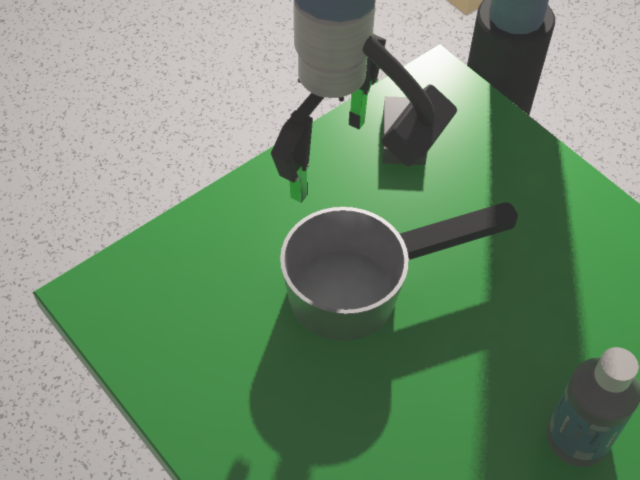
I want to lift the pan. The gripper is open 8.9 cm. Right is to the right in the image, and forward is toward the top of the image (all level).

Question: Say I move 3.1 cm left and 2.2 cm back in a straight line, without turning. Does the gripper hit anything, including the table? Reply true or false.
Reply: false
